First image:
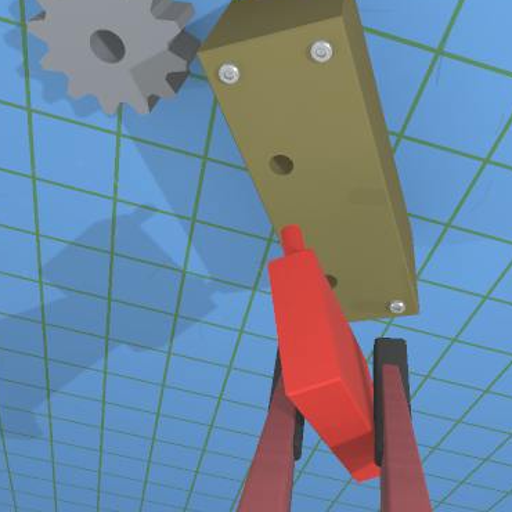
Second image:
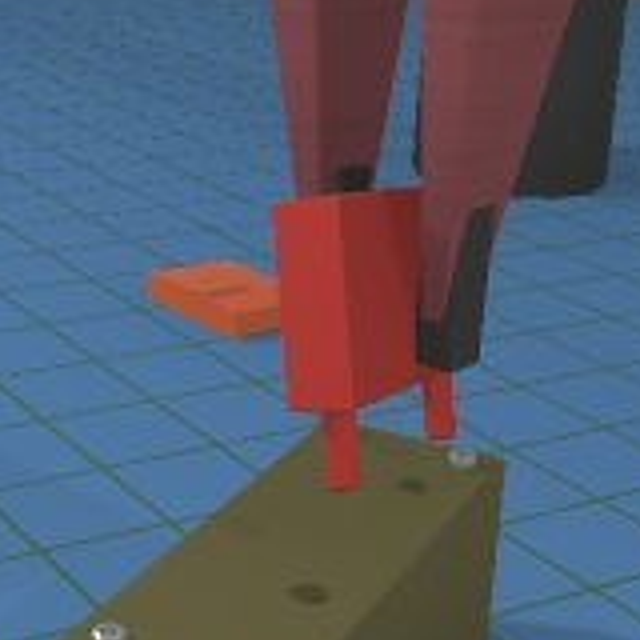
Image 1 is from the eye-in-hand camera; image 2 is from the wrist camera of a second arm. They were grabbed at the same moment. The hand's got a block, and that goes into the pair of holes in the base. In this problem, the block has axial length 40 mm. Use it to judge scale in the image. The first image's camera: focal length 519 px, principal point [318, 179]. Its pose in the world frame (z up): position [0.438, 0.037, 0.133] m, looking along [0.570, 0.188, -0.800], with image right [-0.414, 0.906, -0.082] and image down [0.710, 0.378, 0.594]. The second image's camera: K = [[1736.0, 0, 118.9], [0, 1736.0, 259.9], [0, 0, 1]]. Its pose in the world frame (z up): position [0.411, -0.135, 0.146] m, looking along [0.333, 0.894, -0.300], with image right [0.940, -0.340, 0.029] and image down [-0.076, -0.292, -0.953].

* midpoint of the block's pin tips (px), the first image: [315, 278]
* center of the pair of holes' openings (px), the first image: [306, 228]
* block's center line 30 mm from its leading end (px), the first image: [340, 392]
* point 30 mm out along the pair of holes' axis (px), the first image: [291, 325]
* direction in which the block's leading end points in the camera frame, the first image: [-0.18, -0.66, 0.73]
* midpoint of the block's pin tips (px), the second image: [396, 462]
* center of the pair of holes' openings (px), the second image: [366, 536]
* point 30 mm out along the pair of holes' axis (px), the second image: [381, 339]
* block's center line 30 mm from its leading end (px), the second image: [380, 258]
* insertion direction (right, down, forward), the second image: [-0.03, 0.95, 0.30]
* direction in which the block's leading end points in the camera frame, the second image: [0.08, 1.00, 0.05]
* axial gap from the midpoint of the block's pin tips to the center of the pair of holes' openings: 7.7 mm
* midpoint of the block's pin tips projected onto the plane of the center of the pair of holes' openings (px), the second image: [392, 509]
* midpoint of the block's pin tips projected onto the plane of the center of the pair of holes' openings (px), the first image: [317, 256]

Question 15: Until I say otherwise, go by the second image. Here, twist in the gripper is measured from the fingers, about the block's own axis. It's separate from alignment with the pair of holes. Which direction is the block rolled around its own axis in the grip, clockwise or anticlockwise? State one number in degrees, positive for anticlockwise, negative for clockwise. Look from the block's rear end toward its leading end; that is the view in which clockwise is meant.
16

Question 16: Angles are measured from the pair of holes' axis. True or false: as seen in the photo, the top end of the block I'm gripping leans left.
True

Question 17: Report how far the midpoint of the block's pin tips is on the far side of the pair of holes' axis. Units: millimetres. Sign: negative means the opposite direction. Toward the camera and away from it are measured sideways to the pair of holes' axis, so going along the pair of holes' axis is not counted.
9.7

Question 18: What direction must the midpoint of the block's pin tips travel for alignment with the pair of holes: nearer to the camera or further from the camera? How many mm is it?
nearer, 9.7 mm

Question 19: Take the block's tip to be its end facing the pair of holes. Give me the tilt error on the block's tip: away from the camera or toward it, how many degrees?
Toward the camera, 14°

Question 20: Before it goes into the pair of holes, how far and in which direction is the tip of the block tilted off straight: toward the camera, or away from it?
14° toward the camera

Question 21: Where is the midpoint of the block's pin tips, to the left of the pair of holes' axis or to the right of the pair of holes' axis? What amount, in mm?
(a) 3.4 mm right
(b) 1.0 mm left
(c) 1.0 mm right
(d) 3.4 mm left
a
